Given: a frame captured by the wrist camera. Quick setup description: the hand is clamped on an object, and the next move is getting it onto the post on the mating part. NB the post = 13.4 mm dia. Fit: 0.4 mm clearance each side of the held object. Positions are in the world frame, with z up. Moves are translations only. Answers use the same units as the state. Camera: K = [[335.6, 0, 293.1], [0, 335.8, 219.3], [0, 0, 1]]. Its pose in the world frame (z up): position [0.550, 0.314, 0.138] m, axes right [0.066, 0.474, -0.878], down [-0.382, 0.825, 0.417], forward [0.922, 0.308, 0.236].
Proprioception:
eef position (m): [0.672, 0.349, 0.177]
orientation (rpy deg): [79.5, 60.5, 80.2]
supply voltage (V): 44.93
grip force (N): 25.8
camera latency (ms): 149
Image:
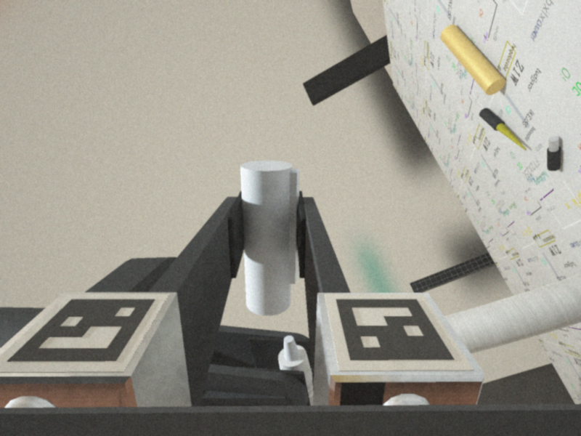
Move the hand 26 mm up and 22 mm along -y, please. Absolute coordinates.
[0.672, 0.327, 0.203]
